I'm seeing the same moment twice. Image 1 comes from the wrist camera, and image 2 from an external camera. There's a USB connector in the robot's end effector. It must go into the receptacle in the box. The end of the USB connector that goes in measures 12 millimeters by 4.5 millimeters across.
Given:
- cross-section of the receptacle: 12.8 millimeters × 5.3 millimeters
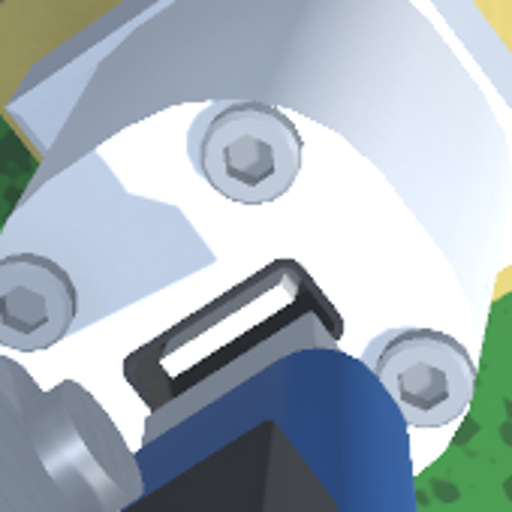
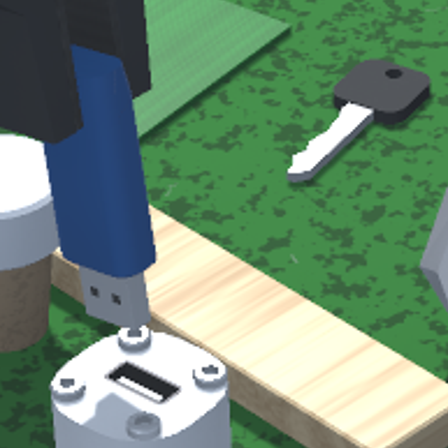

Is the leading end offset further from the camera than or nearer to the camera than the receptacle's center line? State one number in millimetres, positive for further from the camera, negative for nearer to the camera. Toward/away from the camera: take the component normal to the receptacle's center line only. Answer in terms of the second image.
2

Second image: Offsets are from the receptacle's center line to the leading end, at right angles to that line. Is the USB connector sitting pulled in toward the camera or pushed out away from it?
Pushed out away from the camera, 2 mm.

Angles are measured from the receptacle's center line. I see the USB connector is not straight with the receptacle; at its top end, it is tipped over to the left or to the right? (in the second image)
It is tipped to the left.

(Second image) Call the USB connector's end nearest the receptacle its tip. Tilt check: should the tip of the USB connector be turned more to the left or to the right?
left

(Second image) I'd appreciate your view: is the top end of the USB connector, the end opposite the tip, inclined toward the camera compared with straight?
No

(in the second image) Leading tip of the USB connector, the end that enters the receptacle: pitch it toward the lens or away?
Away

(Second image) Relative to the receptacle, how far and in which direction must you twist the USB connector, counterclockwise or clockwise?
Twist it 2.1° counterclockwise.
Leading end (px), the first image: (248, 393)
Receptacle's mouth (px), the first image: (232, 347)
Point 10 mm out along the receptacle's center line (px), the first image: (206, 416)
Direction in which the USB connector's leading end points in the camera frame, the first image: [0.03, -0.34, 0.94]
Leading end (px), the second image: (119, 317)
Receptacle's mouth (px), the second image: (143, 382)
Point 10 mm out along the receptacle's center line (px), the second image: (140, 337)
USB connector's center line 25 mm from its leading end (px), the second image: (98, 192)
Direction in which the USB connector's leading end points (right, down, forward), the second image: [0.12, 0.90, 0.41]
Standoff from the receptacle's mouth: 13 mm
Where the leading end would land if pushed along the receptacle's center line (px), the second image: (123, 375)
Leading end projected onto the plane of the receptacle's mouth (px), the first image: (279, 305)

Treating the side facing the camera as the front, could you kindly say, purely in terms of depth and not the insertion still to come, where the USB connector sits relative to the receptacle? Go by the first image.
In front of it

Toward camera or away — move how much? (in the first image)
4 mm away from the camera.
